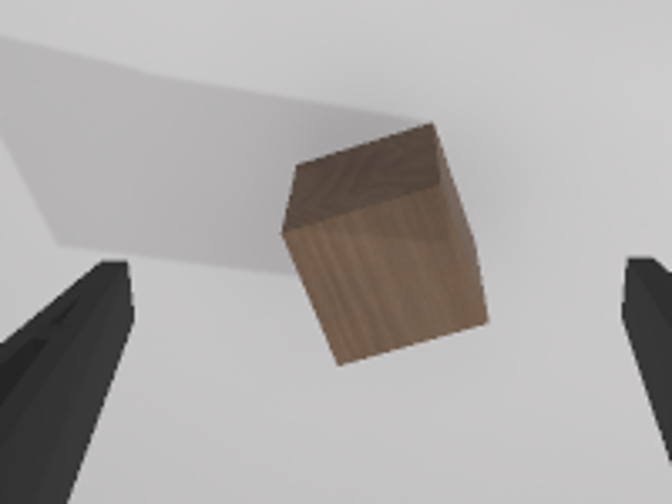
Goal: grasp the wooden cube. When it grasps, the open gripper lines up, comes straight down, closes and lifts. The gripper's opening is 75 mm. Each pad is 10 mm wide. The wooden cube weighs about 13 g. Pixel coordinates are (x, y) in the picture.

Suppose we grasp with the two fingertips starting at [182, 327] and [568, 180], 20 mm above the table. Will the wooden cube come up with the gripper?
Yes
